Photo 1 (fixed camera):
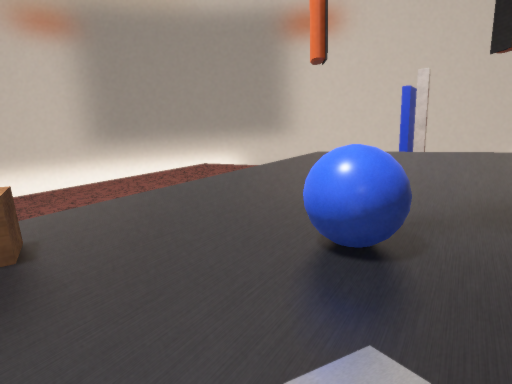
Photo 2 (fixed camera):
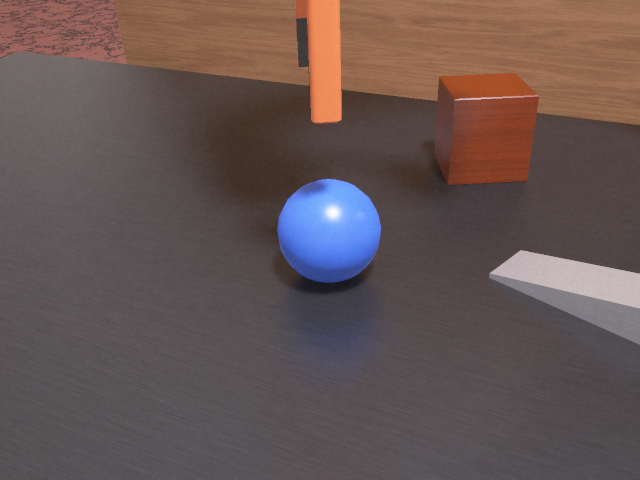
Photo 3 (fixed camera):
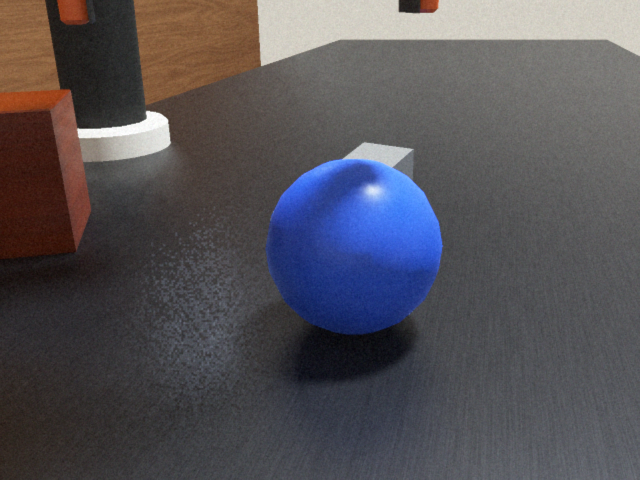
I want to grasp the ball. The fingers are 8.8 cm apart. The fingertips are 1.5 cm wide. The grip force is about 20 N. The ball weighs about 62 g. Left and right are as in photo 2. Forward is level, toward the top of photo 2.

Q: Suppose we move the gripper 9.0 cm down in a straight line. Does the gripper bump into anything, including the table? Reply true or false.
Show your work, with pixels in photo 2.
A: Path of the gripper's tip: [317, 89] to [322, 232]
Height above the table: 10.2 cm to 1.2 cm
After 5.0 cm, a finger hits the ball at [327, 209].
Answer: true
